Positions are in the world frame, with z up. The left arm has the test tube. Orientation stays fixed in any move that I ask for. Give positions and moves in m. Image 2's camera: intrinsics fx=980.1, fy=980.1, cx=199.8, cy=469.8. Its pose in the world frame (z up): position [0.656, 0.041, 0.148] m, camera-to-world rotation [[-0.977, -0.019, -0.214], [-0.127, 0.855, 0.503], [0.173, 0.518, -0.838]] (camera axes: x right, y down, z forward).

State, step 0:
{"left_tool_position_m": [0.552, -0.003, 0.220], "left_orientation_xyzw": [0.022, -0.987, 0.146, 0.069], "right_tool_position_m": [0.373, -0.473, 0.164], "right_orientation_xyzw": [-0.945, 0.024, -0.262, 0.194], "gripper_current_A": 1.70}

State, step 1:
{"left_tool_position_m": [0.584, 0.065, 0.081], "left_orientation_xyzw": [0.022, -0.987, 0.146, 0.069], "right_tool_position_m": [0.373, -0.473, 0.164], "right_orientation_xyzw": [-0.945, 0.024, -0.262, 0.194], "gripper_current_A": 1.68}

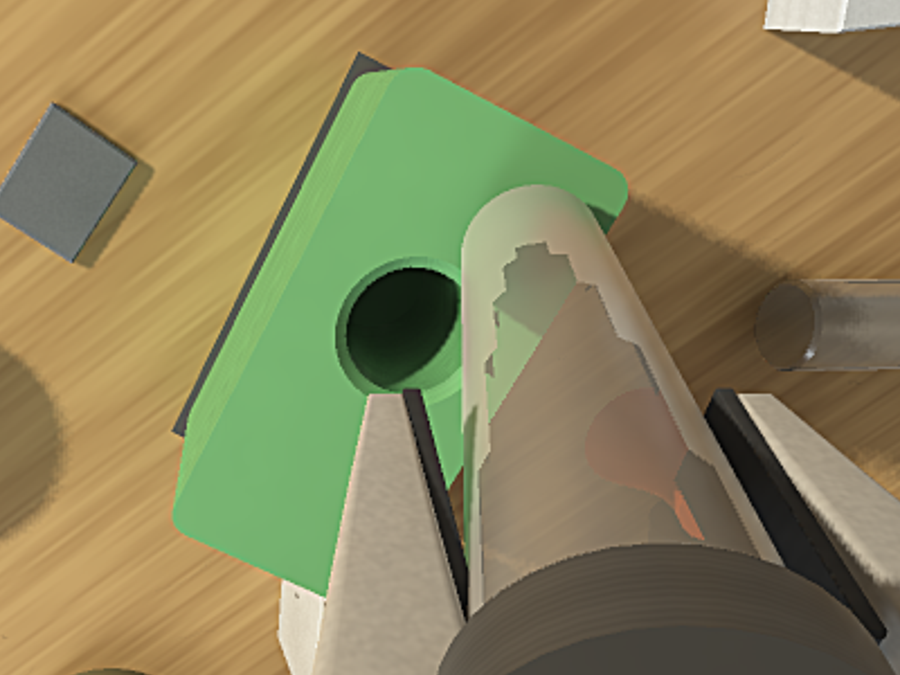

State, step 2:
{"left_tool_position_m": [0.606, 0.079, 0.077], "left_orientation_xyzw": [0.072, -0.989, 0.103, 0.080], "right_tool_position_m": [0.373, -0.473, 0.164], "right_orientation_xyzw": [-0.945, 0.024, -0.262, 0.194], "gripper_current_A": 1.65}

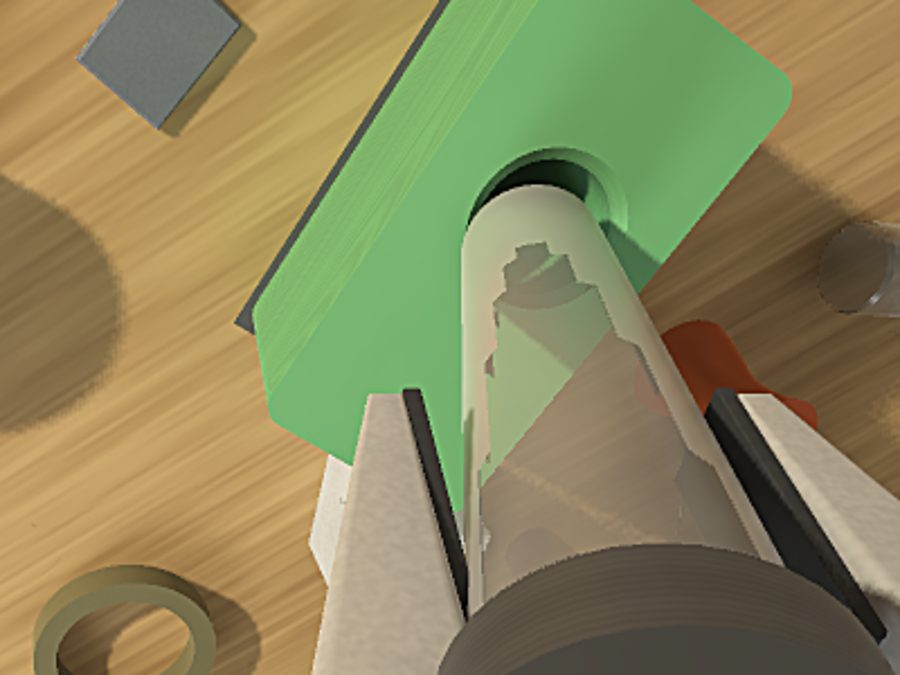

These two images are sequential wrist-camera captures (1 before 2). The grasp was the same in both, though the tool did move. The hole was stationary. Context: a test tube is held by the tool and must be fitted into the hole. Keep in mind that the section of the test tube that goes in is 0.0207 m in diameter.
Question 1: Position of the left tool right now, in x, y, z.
[0.606, 0.079, 0.077]
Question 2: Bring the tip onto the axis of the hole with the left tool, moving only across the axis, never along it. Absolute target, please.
[0.603, 0.076, 0.077]
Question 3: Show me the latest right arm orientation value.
[-0.945, 0.024, -0.262, 0.194]
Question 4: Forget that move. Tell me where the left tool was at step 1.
[0.584, 0.065, 0.081]
